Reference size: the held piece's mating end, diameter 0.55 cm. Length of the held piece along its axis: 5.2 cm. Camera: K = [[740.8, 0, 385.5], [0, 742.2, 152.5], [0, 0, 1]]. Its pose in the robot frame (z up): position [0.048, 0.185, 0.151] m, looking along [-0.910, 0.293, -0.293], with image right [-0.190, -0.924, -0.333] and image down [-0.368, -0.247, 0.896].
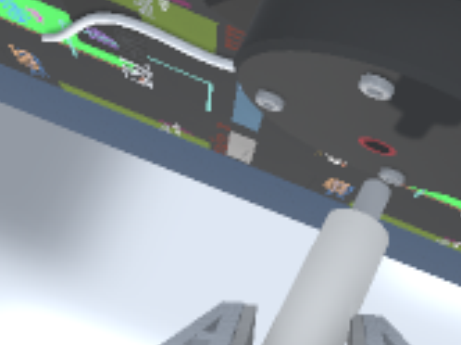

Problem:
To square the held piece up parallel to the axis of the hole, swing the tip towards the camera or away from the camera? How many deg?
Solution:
Towards, 21°

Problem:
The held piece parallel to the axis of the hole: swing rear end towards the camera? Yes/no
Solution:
No

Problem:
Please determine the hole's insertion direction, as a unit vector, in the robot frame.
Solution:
[0.00, 0.00, -1.00]

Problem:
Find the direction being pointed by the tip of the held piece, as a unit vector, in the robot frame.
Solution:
[-0.36, 0.04, -0.93]

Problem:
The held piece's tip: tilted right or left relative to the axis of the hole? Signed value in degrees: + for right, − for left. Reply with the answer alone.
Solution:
+4

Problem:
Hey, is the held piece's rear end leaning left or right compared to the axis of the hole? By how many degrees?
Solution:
Left, 4°

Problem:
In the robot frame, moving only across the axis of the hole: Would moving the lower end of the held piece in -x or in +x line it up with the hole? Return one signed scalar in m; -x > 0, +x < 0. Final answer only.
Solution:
+0.0033

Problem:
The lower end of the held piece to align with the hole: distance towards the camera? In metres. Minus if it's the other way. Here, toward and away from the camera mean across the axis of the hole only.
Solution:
-0.0044

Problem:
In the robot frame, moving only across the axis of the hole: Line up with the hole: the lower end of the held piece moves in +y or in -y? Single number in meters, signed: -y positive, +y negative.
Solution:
-0.0042

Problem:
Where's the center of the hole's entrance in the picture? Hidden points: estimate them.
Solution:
[377, 146]

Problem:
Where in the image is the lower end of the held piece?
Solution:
[378, 185]

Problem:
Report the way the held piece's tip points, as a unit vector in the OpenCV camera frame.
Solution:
[0.34, -0.71, 0.61]

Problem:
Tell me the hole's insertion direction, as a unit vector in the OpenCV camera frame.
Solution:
[0.33, -0.90, 0.29]

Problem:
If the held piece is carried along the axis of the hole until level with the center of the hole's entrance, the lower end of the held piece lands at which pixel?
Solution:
[393, 145]

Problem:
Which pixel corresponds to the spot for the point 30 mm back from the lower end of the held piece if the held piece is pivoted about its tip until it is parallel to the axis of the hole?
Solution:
[322, 337]

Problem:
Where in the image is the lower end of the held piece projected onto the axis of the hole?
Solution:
[362, 185]

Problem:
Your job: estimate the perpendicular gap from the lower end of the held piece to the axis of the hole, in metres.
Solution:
0.0053 m

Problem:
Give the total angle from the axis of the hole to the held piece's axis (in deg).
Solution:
21°
